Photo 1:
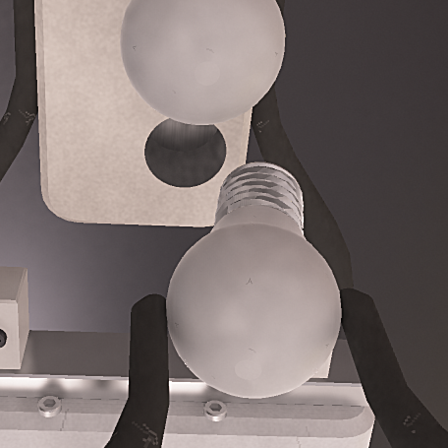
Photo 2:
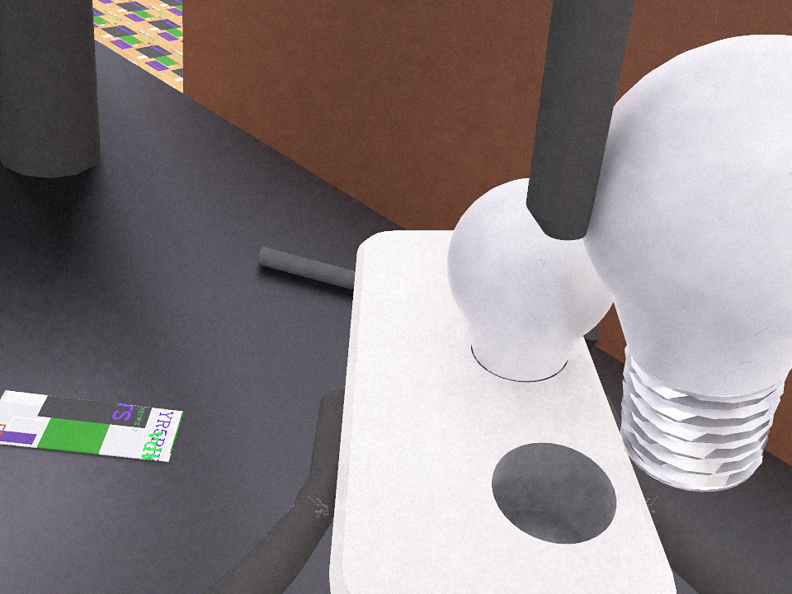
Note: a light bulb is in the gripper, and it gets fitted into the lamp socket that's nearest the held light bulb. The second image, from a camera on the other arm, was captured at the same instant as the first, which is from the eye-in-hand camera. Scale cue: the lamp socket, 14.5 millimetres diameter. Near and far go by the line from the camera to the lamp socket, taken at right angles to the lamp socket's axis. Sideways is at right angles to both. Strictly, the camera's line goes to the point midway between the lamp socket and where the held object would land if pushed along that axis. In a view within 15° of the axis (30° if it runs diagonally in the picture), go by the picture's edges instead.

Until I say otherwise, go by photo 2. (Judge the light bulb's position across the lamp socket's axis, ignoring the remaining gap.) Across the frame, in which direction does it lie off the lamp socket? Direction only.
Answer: right

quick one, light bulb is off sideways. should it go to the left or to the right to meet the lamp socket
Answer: to the left

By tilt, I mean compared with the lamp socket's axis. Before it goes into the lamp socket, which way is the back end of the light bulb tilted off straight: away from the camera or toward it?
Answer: The back end is tilted 5° toward the camera.

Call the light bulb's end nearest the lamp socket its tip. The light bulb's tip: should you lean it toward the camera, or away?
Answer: toward

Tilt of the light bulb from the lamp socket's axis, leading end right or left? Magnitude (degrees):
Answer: right, 8°

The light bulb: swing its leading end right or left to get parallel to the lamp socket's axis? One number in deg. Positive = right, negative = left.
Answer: -8

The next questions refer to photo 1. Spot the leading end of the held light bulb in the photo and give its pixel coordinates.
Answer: (260, 196)

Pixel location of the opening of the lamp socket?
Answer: (185, 152)

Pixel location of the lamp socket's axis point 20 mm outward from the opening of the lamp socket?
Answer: (190, 213)

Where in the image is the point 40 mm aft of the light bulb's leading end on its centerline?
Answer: (248, 367)

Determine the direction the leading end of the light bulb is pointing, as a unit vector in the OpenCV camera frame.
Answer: [0.14, -0.53, 0.84]

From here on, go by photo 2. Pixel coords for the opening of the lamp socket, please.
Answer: (553, 489)

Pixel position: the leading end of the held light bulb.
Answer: (688, 440)

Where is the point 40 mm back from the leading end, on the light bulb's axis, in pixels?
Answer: (759, 51)

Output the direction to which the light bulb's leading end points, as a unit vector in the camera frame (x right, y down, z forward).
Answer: [0.16, 0.78, 0.60]

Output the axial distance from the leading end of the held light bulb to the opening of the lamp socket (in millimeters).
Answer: 10.8 mm

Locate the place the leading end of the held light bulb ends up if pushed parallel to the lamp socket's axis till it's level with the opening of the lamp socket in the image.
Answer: (662, 503)

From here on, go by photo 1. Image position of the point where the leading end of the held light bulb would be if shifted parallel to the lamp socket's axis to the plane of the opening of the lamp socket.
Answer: (253, 164)
